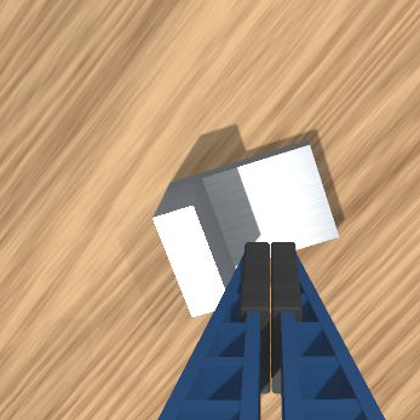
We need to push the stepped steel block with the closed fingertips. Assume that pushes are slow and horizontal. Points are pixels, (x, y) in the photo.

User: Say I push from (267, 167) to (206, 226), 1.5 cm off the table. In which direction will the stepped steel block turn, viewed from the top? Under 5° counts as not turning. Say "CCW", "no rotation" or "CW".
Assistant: CCW
